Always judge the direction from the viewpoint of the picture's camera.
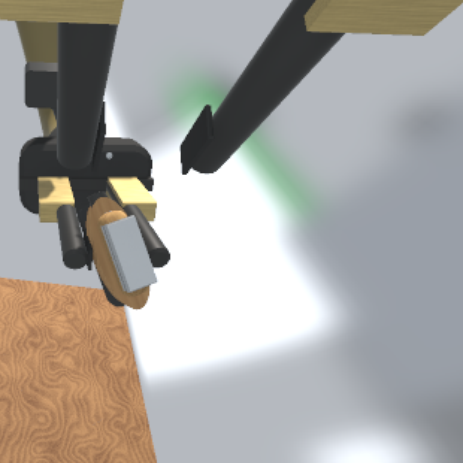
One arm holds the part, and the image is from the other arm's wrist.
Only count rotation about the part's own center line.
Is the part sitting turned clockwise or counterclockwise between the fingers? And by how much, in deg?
counterclockwise, 19 degrees
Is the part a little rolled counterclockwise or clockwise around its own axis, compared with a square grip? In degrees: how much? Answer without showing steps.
counterclockwise, 19 degrees
